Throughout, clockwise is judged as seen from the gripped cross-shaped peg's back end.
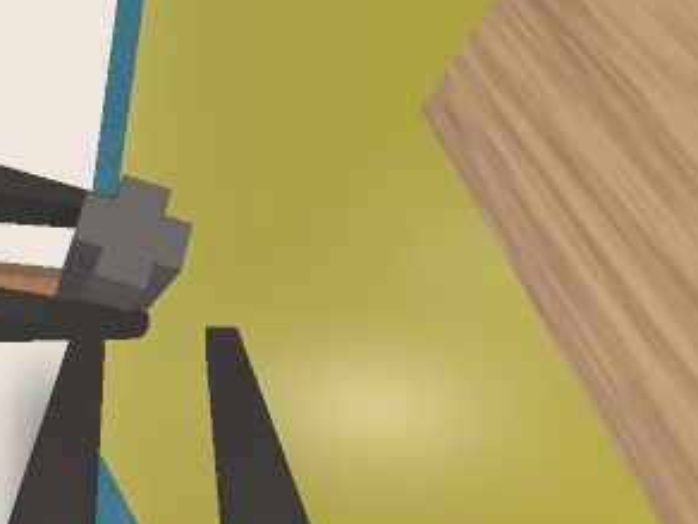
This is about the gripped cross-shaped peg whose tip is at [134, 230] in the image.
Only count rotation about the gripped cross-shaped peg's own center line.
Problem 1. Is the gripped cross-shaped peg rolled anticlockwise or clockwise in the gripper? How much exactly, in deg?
anticlockwise, 9.9°
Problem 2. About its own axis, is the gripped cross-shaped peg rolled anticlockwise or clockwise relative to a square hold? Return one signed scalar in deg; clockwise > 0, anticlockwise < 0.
-9.9
